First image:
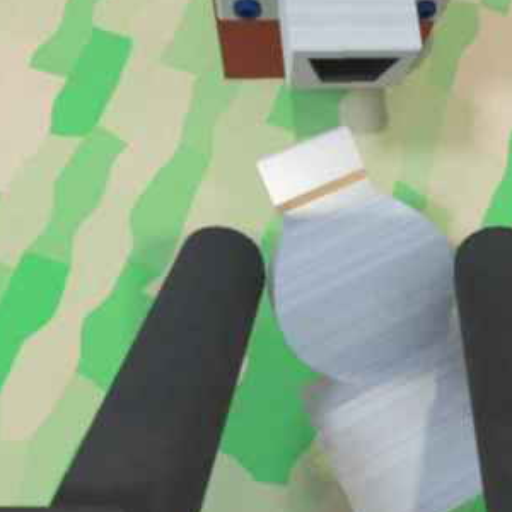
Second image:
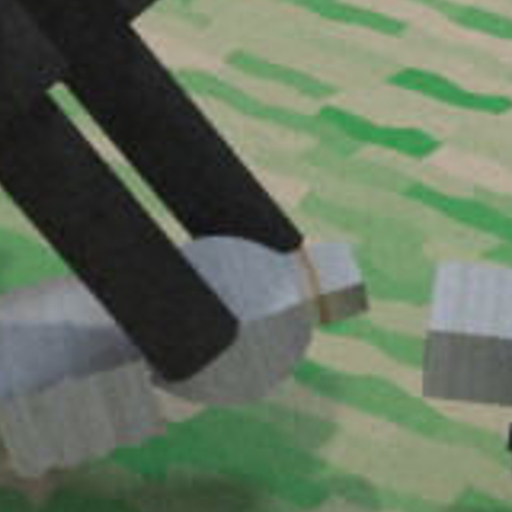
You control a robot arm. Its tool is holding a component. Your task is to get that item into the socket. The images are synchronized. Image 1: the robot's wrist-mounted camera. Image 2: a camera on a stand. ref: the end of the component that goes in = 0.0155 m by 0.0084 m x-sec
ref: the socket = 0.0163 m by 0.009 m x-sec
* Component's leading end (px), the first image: (298, 144)
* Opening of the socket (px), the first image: (351, 70)
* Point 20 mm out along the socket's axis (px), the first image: (366, 181)
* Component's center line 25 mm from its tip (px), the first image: (358, 281)
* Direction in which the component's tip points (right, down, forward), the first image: [-0.38, -0.90, -0.20]
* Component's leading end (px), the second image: (359, 278)
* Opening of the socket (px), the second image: (429, 328)
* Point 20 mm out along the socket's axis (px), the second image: (315, 315)
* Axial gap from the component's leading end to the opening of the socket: 13.5 mm
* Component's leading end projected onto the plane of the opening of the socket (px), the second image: (435, 286)
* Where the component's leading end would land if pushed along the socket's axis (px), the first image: (289, 67)

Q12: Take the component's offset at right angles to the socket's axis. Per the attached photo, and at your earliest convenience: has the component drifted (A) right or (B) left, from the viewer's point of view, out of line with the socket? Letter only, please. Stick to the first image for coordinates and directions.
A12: B

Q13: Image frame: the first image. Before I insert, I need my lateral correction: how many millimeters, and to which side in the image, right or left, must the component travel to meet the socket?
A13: 10.4 mm, right

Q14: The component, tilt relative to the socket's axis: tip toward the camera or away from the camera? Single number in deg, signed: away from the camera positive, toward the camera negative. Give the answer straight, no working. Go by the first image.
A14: -18.6

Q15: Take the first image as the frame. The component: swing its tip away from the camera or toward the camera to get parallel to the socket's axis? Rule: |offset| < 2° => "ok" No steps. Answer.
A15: Away

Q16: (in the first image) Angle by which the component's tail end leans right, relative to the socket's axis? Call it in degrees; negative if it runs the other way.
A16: 16.4

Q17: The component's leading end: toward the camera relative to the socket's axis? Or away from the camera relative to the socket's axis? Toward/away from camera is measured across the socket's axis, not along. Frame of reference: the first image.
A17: Toward

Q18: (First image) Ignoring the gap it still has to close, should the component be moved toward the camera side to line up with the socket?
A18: No

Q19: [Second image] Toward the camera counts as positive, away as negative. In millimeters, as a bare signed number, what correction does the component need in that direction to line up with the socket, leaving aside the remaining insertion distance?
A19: 8.1
